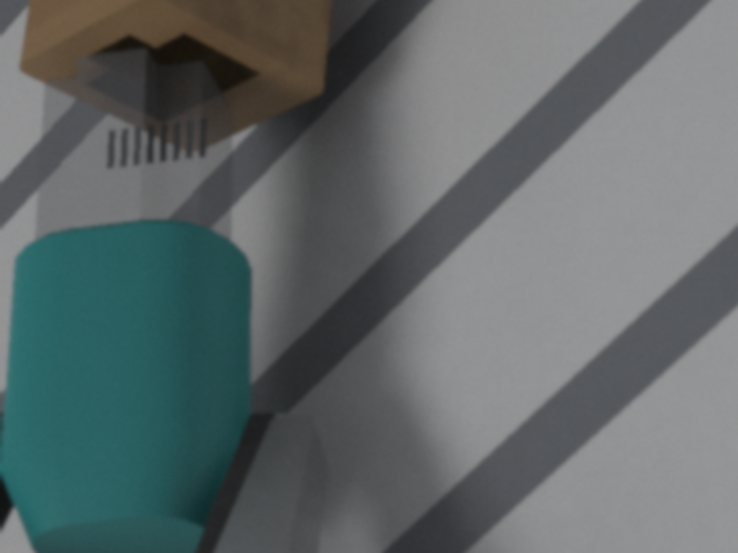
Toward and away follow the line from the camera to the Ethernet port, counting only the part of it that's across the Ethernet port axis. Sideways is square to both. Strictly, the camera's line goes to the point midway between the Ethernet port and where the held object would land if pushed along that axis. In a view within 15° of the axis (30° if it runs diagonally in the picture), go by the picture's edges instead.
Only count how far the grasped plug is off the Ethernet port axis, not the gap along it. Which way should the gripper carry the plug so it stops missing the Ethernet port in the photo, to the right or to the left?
It should carry it to the right.
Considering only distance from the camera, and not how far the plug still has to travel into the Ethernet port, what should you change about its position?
Move it closer to the camera
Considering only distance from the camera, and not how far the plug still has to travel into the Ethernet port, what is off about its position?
It is too far from the camera
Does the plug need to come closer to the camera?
Yes.
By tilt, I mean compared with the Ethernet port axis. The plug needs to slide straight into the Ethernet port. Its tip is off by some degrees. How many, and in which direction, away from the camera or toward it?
6 degrees, away from the camera.
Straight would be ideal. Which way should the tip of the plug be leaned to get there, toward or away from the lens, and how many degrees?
Toward the lens, 6°
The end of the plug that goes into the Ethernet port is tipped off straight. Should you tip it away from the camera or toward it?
toward
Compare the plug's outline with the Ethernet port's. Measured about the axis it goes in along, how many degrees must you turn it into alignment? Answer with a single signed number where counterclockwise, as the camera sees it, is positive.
+33 degrees
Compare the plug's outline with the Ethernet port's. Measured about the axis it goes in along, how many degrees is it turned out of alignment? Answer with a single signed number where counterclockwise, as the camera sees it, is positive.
-33 degrees
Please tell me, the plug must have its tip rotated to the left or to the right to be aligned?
To the right.
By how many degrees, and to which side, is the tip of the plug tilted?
4° to the left
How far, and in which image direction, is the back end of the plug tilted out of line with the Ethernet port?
4° to the right
